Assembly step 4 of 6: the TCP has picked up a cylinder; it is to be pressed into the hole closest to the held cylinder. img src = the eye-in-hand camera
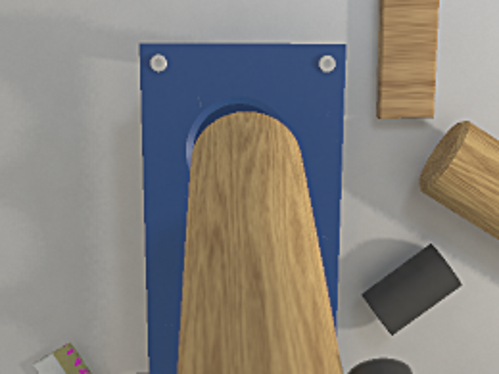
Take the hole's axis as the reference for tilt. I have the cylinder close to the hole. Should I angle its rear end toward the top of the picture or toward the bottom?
Top
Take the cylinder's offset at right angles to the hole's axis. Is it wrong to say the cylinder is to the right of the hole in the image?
No
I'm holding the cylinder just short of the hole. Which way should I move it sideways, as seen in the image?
Left.
